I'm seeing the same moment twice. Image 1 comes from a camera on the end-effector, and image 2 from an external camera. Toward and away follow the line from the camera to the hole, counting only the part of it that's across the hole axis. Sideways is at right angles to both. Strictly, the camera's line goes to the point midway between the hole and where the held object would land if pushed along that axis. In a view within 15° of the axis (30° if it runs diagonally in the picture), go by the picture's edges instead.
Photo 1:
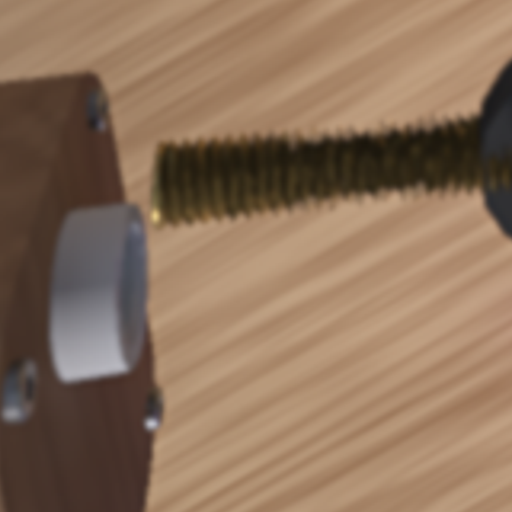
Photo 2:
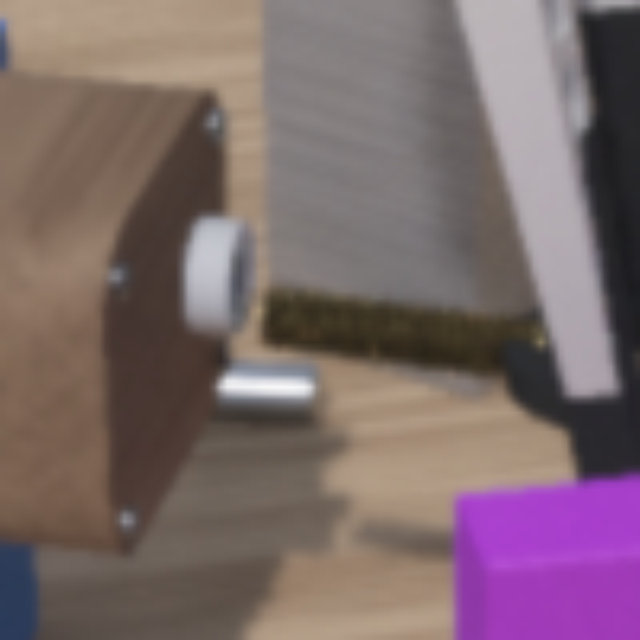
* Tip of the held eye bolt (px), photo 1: [157, 184]
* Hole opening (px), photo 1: [133, 283]
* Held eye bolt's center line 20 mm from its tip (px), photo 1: [377, 162]
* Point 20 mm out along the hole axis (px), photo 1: [362, 249]
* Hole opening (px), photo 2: [242, 279]
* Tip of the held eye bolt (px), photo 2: [267, 316]
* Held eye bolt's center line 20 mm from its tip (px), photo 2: [429, 338]
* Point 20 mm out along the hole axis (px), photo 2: [409, 297]
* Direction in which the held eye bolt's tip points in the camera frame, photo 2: [-0.96, -0.17, 0.21]
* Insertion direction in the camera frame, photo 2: [-0.97, -0.14, 0.18]
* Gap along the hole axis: 2 mm
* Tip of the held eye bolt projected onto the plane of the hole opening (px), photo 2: [253, 314]
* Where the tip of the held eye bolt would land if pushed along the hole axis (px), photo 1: [138, 187]
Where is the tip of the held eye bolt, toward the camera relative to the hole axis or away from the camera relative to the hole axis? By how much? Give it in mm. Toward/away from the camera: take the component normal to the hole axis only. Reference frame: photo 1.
2 mm away
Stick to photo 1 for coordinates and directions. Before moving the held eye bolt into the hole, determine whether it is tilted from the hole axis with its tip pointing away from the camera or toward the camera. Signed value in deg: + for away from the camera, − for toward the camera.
-2
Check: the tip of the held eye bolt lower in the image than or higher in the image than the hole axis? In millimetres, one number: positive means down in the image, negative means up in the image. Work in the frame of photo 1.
-8
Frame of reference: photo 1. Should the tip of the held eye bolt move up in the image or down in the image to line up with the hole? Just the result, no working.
Down
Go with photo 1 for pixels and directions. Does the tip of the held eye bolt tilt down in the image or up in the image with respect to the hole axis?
Up
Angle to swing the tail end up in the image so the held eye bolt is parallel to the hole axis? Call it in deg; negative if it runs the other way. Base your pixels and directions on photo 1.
2
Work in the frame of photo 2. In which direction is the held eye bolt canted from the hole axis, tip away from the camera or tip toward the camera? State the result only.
Away
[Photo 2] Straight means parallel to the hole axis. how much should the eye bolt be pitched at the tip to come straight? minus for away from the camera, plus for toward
+3°
